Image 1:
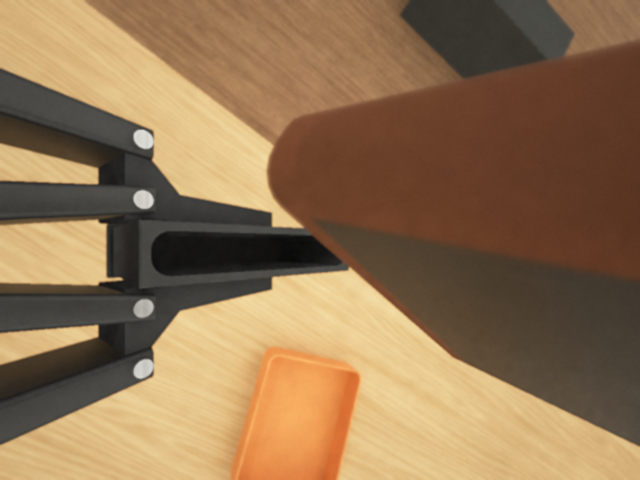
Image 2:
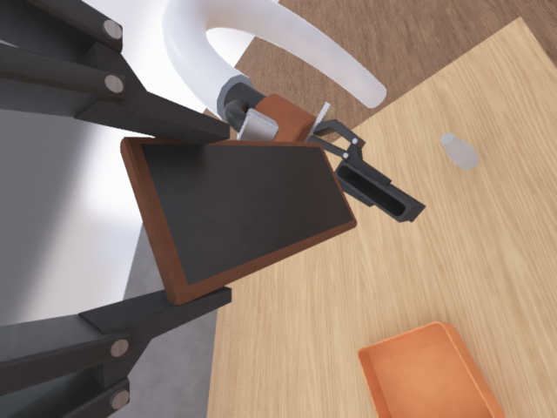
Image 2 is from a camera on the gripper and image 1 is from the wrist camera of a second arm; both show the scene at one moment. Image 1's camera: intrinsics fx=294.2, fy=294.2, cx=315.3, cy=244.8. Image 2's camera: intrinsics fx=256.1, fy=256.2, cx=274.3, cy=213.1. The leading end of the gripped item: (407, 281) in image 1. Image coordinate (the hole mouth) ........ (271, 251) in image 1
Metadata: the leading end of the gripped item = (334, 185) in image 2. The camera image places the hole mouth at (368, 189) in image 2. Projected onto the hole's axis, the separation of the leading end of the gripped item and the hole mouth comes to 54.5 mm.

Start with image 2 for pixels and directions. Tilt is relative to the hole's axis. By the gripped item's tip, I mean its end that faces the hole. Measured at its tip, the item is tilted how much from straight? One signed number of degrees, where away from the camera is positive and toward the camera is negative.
-5°

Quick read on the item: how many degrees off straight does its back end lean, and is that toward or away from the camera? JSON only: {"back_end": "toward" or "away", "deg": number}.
{"back_end": "away", "deg": 5}

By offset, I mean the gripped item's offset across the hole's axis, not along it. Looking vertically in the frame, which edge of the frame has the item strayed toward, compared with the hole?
The bottom edge

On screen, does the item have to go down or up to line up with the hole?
Up

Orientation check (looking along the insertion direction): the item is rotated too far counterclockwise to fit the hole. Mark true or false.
False

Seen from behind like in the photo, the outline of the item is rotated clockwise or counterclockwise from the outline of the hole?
clockwise

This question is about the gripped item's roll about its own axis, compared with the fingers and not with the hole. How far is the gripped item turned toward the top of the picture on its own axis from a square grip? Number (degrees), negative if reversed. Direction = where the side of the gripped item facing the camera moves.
+22

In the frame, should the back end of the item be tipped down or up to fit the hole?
up

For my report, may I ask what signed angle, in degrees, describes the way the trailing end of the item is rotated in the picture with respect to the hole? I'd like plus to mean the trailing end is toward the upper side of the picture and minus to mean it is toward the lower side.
-10°

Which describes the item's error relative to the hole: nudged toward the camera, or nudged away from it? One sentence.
It's nudged away from the camera.

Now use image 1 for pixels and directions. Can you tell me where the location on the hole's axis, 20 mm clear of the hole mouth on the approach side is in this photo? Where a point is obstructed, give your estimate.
(309, 253)

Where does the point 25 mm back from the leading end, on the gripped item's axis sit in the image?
(600, 344)

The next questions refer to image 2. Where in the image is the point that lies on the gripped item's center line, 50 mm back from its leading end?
(290, 193)

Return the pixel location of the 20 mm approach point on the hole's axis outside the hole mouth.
(360, 187)

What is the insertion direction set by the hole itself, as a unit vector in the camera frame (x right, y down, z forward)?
[0.62, -0.02, 0.79]

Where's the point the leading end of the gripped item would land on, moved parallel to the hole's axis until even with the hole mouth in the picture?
(360, 189)

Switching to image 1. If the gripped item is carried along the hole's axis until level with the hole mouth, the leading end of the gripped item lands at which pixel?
(254, 265)
